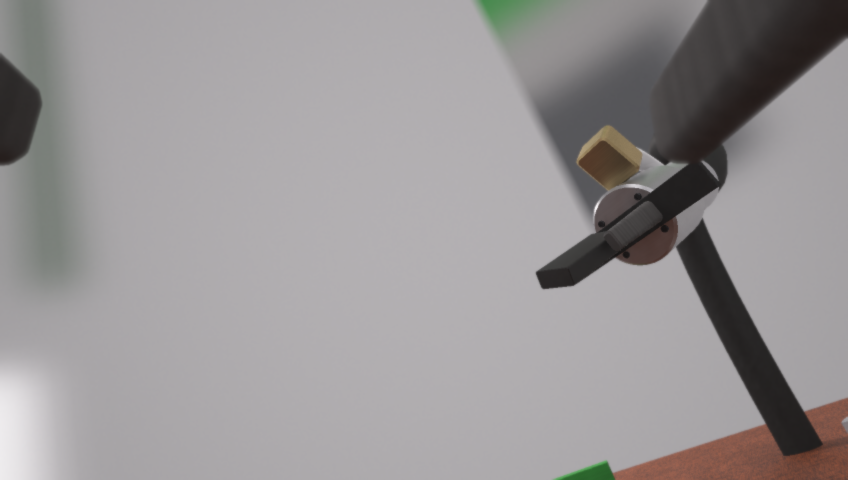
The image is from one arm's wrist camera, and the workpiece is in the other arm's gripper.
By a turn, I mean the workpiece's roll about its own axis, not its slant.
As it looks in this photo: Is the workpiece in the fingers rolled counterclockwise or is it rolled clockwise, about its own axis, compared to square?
Clockwise
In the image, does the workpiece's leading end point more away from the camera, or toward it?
Toward
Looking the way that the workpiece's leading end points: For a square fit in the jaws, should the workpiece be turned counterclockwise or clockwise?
Clockwise
